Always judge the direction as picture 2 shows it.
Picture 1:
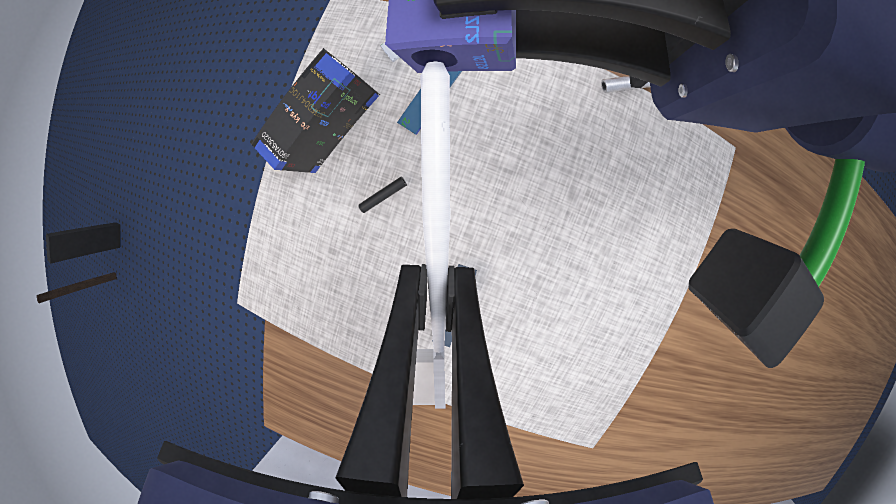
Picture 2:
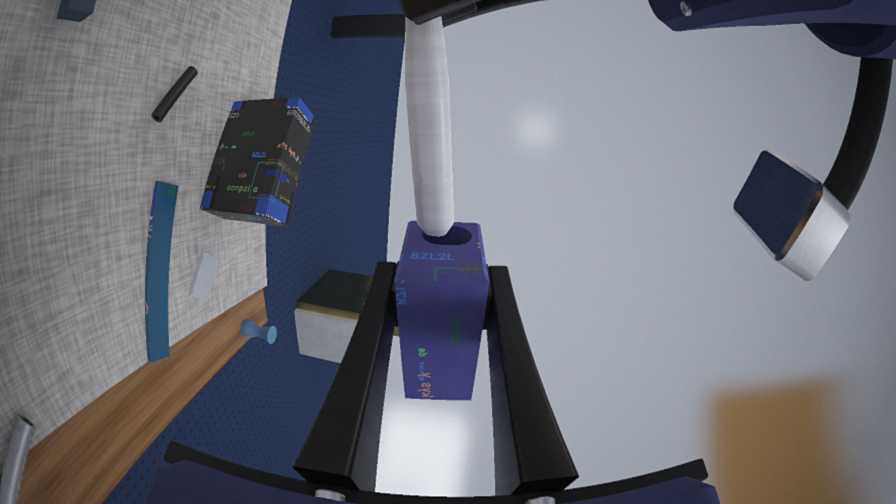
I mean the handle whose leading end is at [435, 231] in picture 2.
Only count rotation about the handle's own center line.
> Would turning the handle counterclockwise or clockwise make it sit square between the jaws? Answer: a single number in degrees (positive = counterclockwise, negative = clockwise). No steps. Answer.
0
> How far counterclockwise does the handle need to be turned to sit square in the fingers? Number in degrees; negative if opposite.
0
